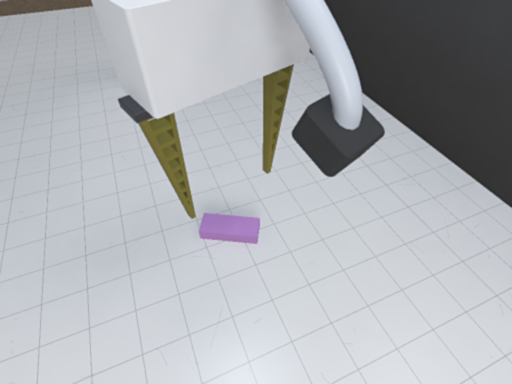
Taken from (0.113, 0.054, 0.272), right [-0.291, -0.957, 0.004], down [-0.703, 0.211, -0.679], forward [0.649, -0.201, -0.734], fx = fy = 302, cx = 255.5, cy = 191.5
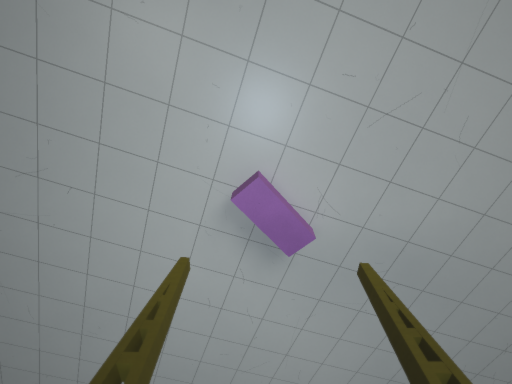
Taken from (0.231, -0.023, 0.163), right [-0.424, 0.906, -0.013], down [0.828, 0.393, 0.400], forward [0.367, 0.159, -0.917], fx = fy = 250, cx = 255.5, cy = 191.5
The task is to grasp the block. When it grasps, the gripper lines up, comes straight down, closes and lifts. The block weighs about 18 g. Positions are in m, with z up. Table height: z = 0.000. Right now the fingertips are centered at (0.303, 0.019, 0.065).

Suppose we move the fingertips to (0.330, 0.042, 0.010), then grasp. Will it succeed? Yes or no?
No

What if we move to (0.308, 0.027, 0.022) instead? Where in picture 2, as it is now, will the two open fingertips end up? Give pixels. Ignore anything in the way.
(215, 229) and (341, 233)

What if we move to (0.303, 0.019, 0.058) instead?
(192, 255) and (353, 260)

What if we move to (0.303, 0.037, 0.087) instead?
(215, 313) and (412, 319)

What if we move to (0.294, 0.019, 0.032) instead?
(208, 216) and (347, 220)

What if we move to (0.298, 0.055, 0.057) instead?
(259, 269) and (414, 273)

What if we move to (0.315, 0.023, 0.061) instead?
(191, 278) and (349, 283)

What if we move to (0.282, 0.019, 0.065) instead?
(204, 230) and (383, 236)
